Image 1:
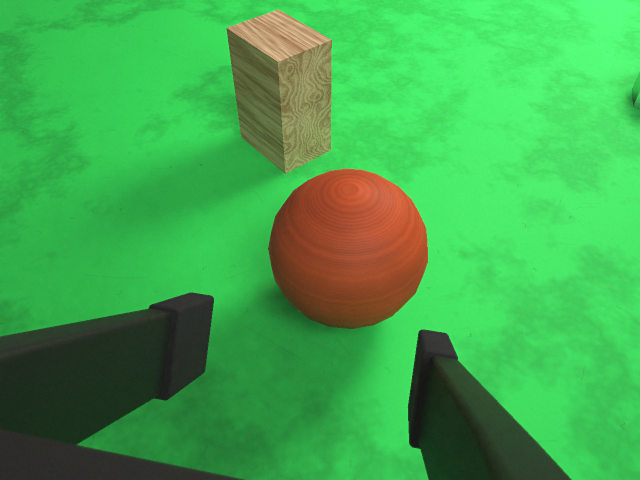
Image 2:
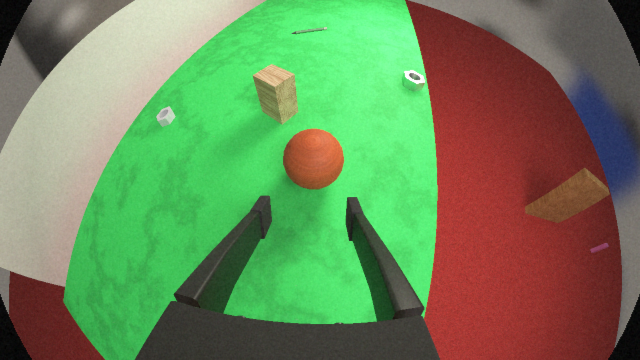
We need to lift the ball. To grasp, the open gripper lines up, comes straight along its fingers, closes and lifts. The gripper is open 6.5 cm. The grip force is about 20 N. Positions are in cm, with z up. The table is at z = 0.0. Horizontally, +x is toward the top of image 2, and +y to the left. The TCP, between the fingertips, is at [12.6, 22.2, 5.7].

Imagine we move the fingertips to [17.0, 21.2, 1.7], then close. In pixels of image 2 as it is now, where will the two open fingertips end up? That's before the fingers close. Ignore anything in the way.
[290, 183] and [348, 184]

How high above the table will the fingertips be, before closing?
1.7 cm

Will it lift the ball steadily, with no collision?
No.
